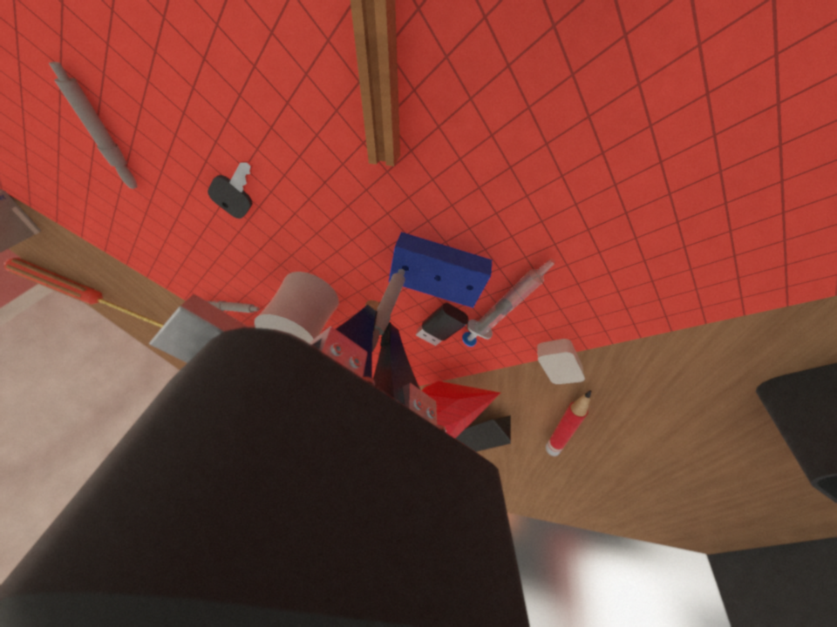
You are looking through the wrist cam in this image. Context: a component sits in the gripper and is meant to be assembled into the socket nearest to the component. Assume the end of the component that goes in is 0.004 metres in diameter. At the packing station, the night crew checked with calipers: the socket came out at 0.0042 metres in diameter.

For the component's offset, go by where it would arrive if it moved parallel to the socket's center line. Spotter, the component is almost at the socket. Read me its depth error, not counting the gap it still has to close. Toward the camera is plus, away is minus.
-2.7 mm

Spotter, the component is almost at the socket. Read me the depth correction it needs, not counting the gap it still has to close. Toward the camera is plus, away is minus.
+2.7 mm

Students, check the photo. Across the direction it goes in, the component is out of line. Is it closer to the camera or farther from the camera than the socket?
Farther

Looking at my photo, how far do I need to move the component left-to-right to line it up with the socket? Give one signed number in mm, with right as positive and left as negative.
+1.4 mm

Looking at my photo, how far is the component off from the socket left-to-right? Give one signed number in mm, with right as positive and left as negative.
-1.4 mm

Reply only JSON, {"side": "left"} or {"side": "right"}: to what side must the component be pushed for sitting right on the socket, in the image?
{"side": "right"}

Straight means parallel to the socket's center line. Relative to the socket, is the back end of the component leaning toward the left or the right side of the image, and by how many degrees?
Toward the left side, 2 degrees

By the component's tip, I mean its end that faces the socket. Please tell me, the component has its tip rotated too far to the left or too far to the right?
Too far to the right.

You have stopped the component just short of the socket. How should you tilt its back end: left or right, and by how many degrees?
Right, 2°
